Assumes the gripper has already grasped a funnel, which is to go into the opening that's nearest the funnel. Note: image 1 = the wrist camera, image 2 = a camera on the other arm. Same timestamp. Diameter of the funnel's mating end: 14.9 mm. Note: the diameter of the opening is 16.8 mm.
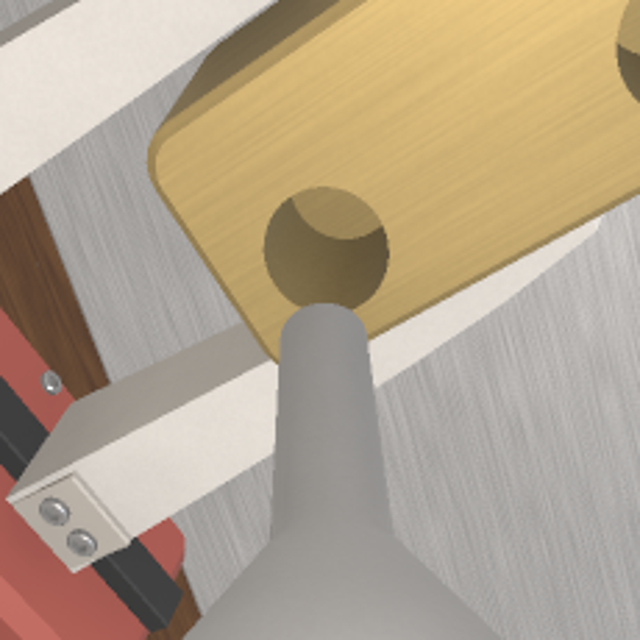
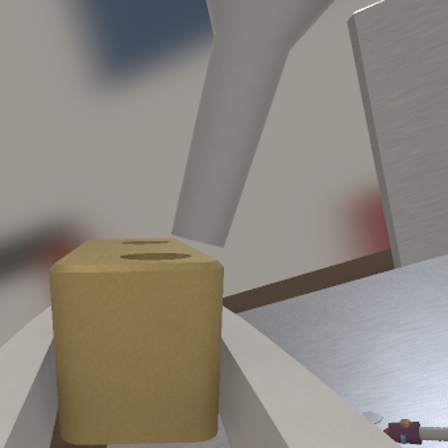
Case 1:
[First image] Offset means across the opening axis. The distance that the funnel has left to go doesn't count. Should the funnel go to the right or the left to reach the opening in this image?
The left
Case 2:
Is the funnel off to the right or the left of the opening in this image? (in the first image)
The right
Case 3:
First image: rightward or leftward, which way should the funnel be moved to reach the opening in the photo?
leftward
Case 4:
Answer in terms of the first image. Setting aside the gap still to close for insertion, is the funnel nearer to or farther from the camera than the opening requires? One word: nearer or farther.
farther
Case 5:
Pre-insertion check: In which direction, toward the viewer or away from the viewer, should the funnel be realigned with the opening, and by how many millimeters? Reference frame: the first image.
Toward the viewer, 10.1 mm
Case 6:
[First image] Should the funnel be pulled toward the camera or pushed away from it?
pulled
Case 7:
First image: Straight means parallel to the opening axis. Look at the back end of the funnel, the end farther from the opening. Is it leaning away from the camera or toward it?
Away
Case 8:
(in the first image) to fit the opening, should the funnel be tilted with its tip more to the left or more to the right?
right
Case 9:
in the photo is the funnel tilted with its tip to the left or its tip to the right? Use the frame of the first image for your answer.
left
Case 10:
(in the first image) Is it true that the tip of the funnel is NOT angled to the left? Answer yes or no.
no
